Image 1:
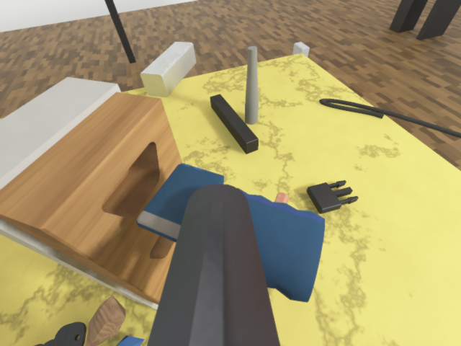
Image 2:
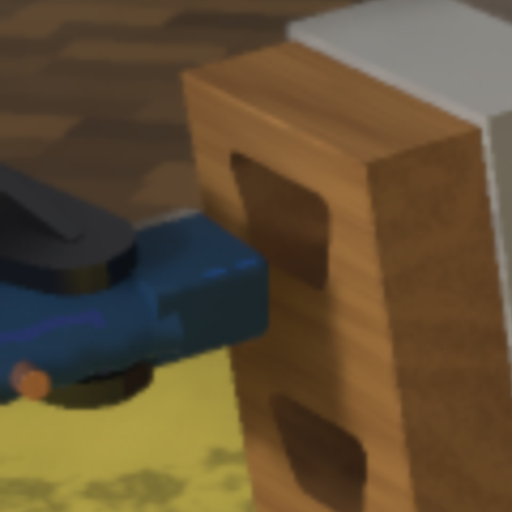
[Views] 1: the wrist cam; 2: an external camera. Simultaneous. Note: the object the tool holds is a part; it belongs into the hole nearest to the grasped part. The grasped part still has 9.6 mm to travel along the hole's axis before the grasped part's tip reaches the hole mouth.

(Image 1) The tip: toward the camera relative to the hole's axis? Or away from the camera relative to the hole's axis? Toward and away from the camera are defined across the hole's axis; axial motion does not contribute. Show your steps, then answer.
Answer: Image 1: tip at [165, 200], hole at [139, 184]
Image 2: tip at [236, 275], hole at [285, 224]
Let g be the gap along the axis, d the offset away from image 1's camera, and s the offset downward in image 1
s ≈ 3.2 mm
In image 1 it looks 10.8 mm out along the axis: 0.81 g + 0.58 d - 0.01 s = 10.8
In image 2 it looks 5.4 mm across the axis (down is positive): 1.0 d + 0.04 s = 5.4
Solving: g = 9.6 mm, d = 5.3 mm
Answer: away
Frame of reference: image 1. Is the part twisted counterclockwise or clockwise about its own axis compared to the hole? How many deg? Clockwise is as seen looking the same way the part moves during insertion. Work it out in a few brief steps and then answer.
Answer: Across its tip, its midline runs from [143, 230] to [183, 174]
Matched to the hole, that would run from [143, 231] to [183, 174]
So it's rolled about 1° clockwise
Answer: clockwise, 1°
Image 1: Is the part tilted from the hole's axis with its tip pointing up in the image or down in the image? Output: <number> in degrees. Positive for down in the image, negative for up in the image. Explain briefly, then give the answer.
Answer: Tip at [165, 200]
50 mm back along its center line: [295, 248]
If it were straight, that would be at [297, 237]
The difference has a component of 11.3 px down in the image
At about 3.16 px/mm, that's 11.3 / 3.16 = 3.6 mm
Its back end leans asin(3.6 / 50) = 4° that way, so its tip points up in the image
Answer: -4
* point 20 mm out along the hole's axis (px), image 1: [186, 196]
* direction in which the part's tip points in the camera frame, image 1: [-0.92, -0.27, 0.29]
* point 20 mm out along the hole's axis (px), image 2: [173, 259]
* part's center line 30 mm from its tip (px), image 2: [58, 326]
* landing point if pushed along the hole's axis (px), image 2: [288, 258]
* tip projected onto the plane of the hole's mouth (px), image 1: [144, 194]
